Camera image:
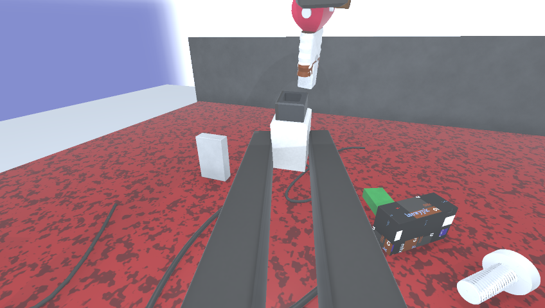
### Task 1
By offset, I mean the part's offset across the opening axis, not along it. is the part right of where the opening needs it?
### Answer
yes

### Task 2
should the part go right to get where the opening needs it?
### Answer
no

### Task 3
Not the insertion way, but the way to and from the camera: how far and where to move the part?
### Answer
8.4 mm closer to the camera

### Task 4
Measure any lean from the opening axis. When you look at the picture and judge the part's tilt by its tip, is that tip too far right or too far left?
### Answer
The tip is too far left.

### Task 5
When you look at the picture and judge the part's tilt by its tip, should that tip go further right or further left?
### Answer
The tip should go further right.

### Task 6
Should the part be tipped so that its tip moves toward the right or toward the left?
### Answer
Its tip should move toward the right.
